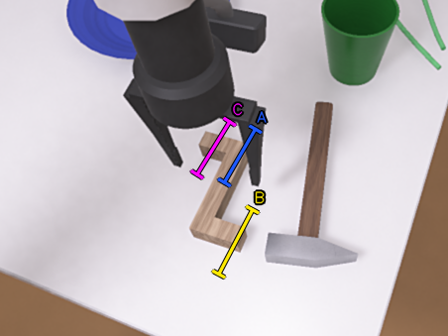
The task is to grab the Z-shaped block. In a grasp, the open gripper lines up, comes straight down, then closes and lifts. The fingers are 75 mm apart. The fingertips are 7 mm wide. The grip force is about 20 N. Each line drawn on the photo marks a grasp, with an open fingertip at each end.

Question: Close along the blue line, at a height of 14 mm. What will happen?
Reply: A finger hits the Z-shaped block on the way in.
